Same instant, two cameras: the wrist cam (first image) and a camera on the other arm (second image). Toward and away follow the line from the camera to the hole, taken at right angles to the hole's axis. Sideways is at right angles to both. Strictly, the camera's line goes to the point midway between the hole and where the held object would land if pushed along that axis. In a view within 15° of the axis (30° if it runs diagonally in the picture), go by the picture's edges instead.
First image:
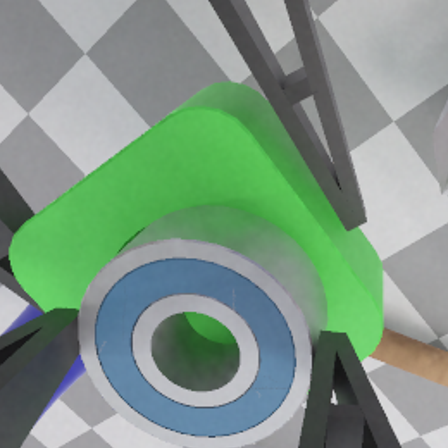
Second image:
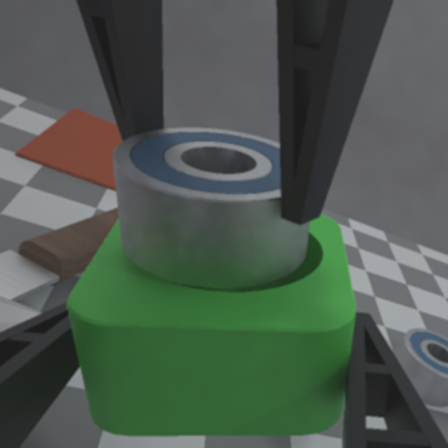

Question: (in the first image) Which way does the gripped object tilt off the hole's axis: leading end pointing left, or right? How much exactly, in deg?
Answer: 3° right
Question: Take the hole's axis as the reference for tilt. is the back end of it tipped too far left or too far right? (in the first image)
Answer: left
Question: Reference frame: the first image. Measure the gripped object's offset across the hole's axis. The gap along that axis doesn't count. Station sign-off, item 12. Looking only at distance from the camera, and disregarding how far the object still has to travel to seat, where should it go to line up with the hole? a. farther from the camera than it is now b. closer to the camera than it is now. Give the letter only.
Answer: a
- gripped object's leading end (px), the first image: (223, 308)
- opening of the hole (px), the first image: (211, 315)
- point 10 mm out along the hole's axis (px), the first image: (198, 343)
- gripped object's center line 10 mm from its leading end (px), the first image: (206, 335)
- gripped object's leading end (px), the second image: (218, 239)
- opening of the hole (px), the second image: (234, 246)
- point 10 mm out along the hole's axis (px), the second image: (233, 197)
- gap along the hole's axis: 1 mm
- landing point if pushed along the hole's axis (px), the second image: (218, 246)
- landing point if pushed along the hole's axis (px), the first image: (224, 304)
